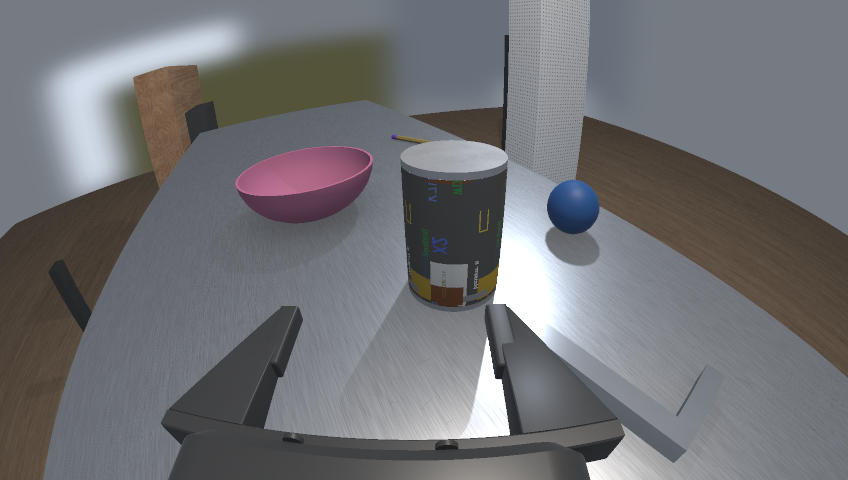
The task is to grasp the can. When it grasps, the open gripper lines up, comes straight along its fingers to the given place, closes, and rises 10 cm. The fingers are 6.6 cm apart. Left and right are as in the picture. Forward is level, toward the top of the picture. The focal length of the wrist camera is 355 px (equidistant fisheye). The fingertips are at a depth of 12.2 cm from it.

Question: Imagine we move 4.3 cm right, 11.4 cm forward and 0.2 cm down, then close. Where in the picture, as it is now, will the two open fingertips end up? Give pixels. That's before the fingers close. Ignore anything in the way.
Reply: (420, 188) and (523, 187)

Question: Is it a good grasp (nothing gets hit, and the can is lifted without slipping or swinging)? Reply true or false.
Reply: false

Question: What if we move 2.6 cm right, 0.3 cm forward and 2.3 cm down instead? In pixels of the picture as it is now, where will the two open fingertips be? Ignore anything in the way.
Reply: (378, 349) and (540, 342)

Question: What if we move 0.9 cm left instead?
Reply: (280, 312) and (460, 312)

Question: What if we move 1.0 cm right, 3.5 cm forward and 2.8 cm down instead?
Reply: (353, 307) and (490, 304)

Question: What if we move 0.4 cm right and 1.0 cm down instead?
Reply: (316, 332) and (492, 331)

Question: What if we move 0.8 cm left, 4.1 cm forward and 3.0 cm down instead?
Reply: (322, 302) and (453, 300)

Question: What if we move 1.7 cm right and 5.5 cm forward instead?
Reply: (365, 235) and (502, 232)

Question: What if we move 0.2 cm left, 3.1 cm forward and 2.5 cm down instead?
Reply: (326, 308) and (466, 306)

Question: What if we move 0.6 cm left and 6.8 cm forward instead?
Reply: (326, 224) and (453, 220)
